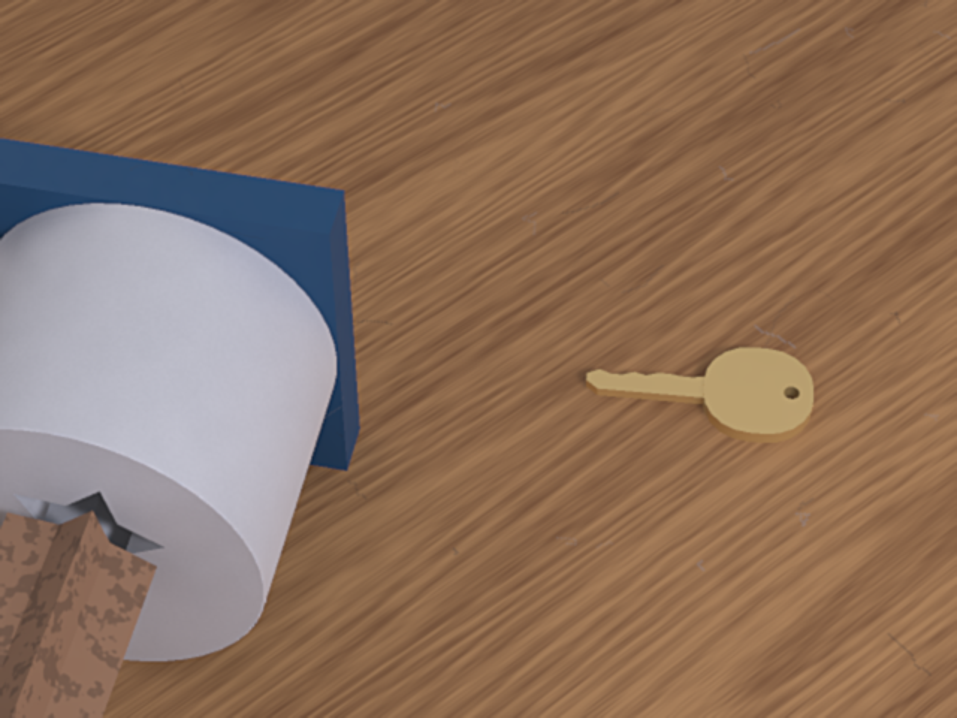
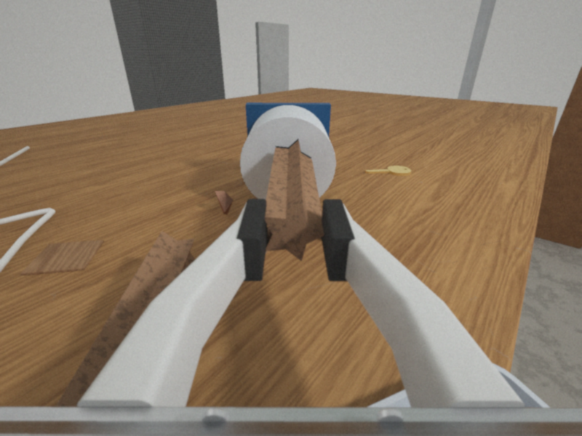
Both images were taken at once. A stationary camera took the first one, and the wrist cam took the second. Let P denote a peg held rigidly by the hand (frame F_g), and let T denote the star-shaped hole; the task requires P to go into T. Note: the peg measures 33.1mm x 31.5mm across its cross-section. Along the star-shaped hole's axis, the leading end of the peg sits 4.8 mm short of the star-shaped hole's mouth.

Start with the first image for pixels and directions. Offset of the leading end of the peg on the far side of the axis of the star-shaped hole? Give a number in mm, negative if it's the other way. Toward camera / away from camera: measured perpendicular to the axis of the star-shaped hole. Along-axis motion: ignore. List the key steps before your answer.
The first image: tip at (78, 551), star-shaped hole at (85, 533)
The second image: tip at (291, 159), star-shaped hole at (291, 157)
Let g be the gap along the axis, d the offset away from the first image's camera, and s the offset to the right in the first image
s ≈ 0.0 mm
In the first image it looks 4.1 mm out along the axis: 0.85 g + 0.52 d = 4.1
In the second image it looks 1.4 mm out along the axis: 0.29 g + 0.9 d + 0.33 s = 1.4
Solving: g = 4.8 mm, d = 0.0 mm
Answer: 0.0
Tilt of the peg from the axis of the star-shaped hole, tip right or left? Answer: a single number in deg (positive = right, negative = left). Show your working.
Tip at (78, 551)
30 mm back along its center line: (31, 670)
If it were straight, that would be at (32, 671)
The difference has a component of 0.9 px left
At about 4.95 px/mm, that's 0.9 / 4.95 = 0.2 mm
Its rear end leans asin(0.2 / 30) = 0° that way
Answer: 0
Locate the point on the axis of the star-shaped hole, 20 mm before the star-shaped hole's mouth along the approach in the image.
(55, 611)
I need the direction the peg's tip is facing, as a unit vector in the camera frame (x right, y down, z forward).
[0.21, -0.76, 0.62]
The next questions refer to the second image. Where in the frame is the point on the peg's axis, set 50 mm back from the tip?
(291, 180)
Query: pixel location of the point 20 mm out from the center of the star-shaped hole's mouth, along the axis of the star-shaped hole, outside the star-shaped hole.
(291, 165)
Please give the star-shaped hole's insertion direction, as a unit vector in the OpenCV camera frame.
[0.00, -0.48, 0.88]
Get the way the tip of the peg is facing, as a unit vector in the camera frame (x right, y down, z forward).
[0.01, -0.48, 0.88]
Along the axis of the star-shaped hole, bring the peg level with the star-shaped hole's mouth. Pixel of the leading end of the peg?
(291, 157)
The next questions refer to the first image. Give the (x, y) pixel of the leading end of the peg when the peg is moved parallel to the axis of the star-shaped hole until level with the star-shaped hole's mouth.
(85, 533)
